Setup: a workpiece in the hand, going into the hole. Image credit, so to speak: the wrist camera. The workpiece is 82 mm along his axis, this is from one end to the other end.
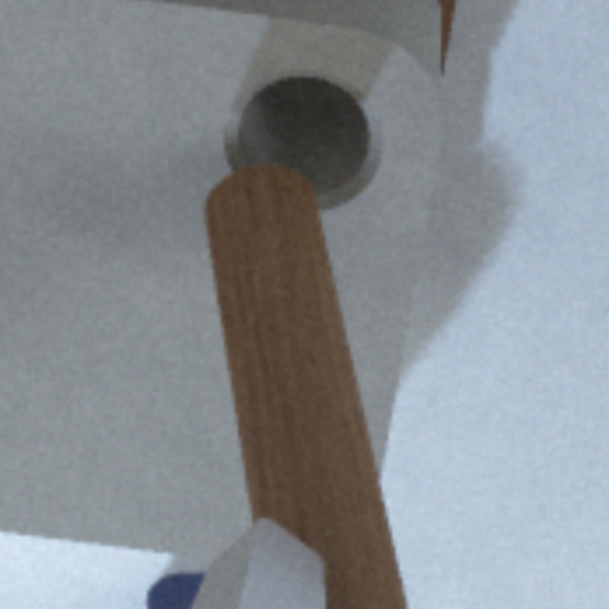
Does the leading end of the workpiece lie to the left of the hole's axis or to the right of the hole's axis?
left

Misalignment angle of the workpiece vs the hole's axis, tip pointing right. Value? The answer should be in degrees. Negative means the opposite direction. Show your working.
Tip at (260,208)
50 mm back along its center line: (325,548)
If it were straight, that would be at (219,476)
The difference has a component of 116.2 px right
At about 10.72 px/mm, that's 116.2 / 10.72 = 10.8 mm
Its back end leans asin(10.8 / 50) = 12° that way, so its tip points left
Final answer: -12

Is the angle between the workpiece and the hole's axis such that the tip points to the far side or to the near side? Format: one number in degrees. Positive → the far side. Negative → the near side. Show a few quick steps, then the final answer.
If it were straight, the workpiece would be seen about 30° from end-on
It's seen about 41° from end-on
Its back end leans 41 - 30 = 11° to the far side, so its tip points to the near side
Final answer: -11

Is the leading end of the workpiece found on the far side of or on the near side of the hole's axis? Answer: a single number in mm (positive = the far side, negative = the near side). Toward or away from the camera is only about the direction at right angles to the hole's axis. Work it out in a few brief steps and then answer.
Tip at (260,208), hole at (303,143)
Gap along the axis ≈ 3.3 mm
Pushed straight in, it lands at (262,195)
Its miss has a component of 57.1 px to the far side
Scale that way ≈ 7.73 px/mm
Offset = 57.1 / 7.73 = 7.4 mm
Final answer: +7.4
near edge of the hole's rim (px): (311,82)
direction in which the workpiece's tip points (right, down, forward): [-0.14, -0.71, 0.69]
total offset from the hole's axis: 8.3 mm
